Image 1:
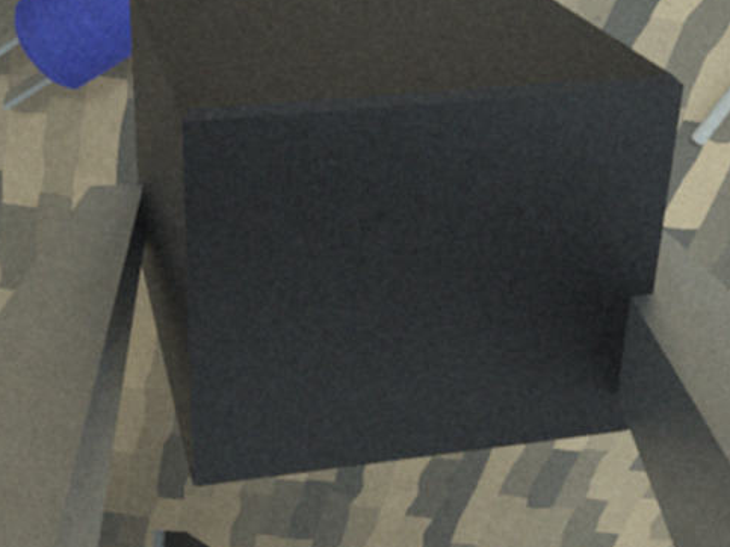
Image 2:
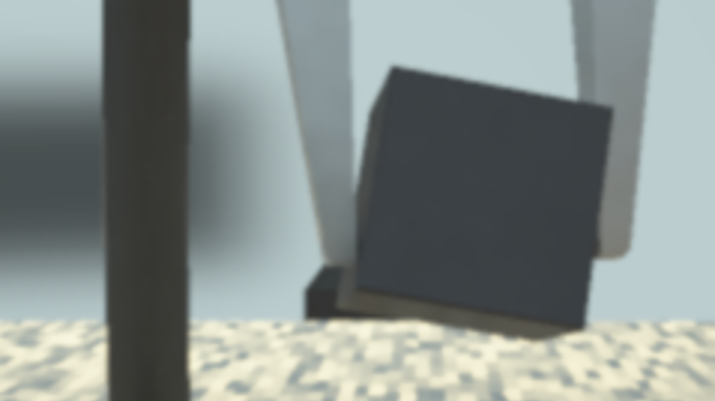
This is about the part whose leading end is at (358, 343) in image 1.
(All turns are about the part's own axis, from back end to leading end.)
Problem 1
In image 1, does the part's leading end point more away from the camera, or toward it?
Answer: away
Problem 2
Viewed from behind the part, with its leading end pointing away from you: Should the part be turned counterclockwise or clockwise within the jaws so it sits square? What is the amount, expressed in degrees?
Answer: 12° clockwise
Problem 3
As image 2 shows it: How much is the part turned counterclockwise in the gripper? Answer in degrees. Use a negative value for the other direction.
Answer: -12
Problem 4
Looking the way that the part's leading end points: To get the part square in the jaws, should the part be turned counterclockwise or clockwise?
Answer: clockwise
